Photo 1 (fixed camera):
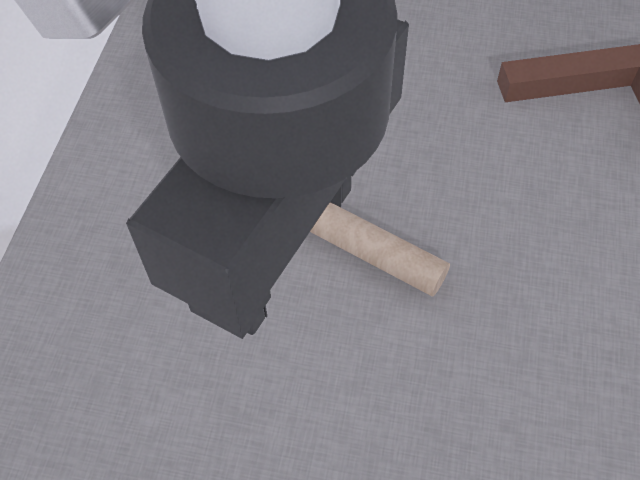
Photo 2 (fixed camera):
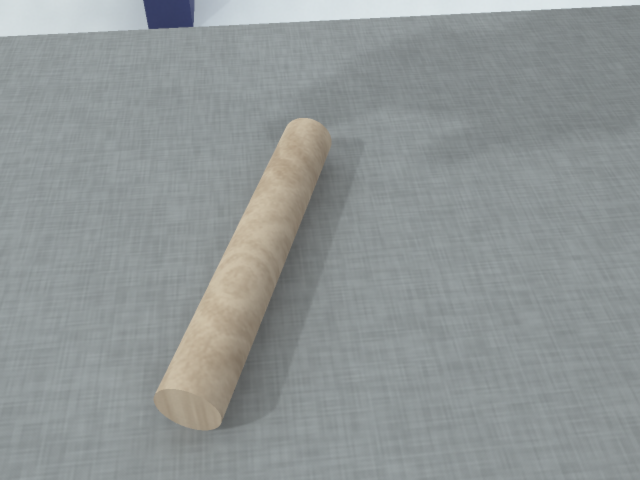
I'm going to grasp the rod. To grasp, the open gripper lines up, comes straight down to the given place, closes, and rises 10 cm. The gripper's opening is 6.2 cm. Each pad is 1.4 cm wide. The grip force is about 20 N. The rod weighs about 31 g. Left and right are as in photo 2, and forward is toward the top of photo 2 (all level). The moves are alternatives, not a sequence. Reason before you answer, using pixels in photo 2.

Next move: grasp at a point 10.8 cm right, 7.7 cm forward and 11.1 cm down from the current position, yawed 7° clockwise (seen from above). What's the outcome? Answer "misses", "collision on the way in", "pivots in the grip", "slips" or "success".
Open fingertips: (254, 126) and (385, 153)
Their height above the table: 0.9 cm
Way in: clear.
The fingers overlap it by 1.3 cm from their tips.
Width at the pads: 2.1 cm
Once gripped, the pads press on it head-on.
Weight: about 31 g
Center of mass: (259, 248), 7.0 cm horizontally from the middle of where it's gripped
The pads can hold that.
Answer: success

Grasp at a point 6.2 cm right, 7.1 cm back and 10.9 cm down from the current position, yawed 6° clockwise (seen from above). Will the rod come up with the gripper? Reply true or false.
Open fingertips: (67, 405) and (259, 465)
Their height above the table: 1.1 cm
Way in: clear.
Between the pads: nothing. They close 0.2 cm to the side of it.
Answer: false

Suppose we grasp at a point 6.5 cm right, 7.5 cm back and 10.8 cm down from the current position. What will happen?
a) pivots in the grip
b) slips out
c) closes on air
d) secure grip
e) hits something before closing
Open fingertips: (68, 425) and (273, 466)
Their height above the table: 1.2 cm
Way in: clear.
Between the pads: nothing. They close 0.5 cm to the side of it.
Answer: c

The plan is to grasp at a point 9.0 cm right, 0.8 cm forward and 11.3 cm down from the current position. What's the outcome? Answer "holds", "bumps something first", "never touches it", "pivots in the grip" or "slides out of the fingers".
Open fingertips: (193, 240) and (352, 264)
Their height above the table: 0.7 cm
Way in: clear.
The fingers overlap it by 1.5 cm from their tips.
Width at the pads: 2.2 cm
Once gripped, the pads press on it head-on.
Weight: about 31 g
Center of mass: (259, 248), 0.3 cm horizontally from the middle of where it's gripped
The pads can hold that.
Answer: holds

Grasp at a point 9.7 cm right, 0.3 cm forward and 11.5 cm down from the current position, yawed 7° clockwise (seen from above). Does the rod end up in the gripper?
Open fingertips: (215, 245) and (370, 285)
Their height above the table: 0.6 cm
Way in: clear.
The fingers overlap it by 1.6 cm from their tips.
Width at the pads: 2.1 cm
Once gripped, the pads press on it head-on.
Weight: about 31 g
Center of mass: (259, 248), 0.0 cm horizontally from the middle of where it's gripped
The pads can hold that.
Answer: Yes

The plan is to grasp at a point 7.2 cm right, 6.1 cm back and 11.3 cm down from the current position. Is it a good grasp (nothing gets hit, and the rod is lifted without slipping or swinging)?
Open fingertips: (106, 394) and (299, 431)
Their height above the table: 0.7 cm
Way in: clear.
The fingers overlap it by 1.5 cm from their tips.
Width at the pads: 2.1 cm
Once gripped, the pads press on it head-on.
Weight: about 31 g
Center of mass: (259, 248), 6.8 cm horizontally from the middle of where it's gripped
The pads can hold that.
Answer: Yes.

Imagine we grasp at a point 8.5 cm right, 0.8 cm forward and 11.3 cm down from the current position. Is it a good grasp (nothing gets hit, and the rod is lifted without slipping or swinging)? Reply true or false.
Open fingertips: (180, 240) and (338, 264)
Their height above the table: 0.7 cm
Way in: clear.
The fingers overlap it by 1.4 cm from their tips.
Width at the pads: 2.1 cm
Once gripped, the pads press on it head-on.
Weight: about 31 g
Center of mass: (259, 248), 0.2 cm horizontally from the middle of where it's gripped
The pads can hold that.
Answer: true
